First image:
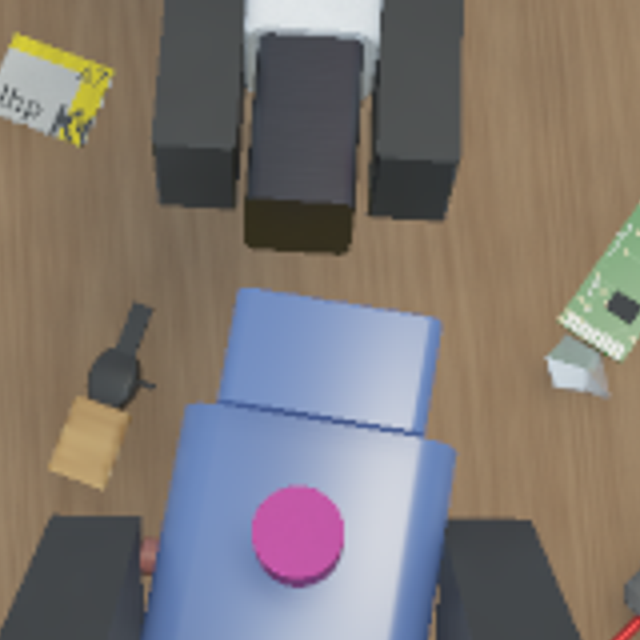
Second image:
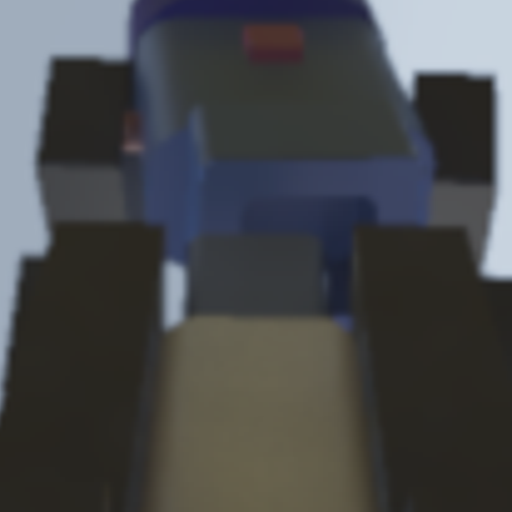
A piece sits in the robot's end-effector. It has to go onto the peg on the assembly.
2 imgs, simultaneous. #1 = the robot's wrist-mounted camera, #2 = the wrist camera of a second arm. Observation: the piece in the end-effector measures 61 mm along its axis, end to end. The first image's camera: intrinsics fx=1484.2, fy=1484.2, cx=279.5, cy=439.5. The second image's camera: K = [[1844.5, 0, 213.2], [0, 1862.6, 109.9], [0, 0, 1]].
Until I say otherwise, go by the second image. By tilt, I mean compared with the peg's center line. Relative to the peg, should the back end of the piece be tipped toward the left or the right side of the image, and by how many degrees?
Toward the right side, 6 degrees
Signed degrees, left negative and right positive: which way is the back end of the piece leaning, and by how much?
-6°
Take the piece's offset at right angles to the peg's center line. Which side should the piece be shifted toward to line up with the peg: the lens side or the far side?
the lens side
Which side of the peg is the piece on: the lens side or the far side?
the far side
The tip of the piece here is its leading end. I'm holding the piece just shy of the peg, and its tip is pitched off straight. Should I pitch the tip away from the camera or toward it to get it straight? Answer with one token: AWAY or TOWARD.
TOWARD
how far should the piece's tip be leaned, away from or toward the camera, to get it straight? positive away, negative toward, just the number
-8°
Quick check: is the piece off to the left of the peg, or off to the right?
It's off to the right.
